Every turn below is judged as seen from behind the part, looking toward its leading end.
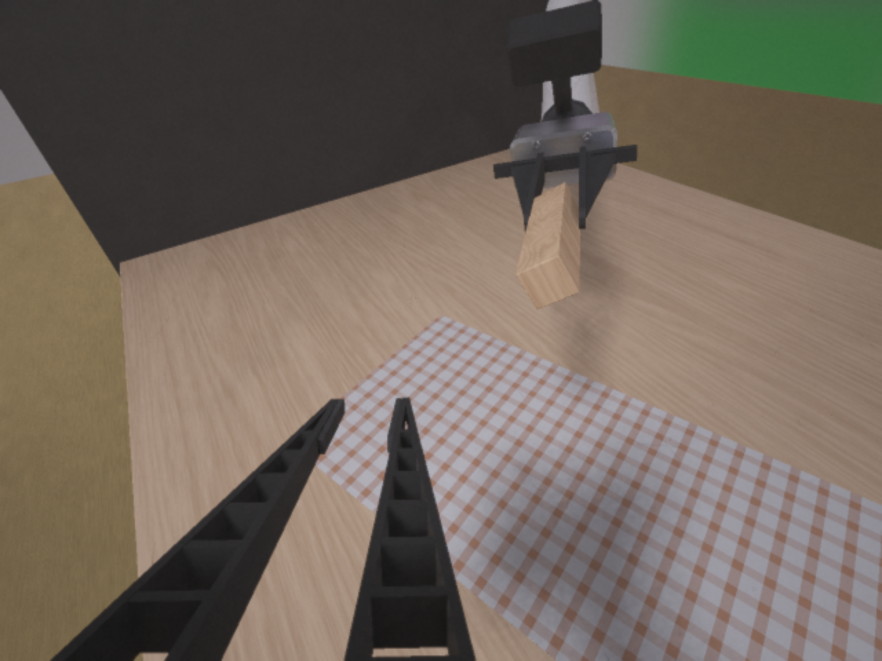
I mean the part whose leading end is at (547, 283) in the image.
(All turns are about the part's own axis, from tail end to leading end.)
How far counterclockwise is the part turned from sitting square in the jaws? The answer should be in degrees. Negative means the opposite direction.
-23

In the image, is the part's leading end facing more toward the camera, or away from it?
Toward

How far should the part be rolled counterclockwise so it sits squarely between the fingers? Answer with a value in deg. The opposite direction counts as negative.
23
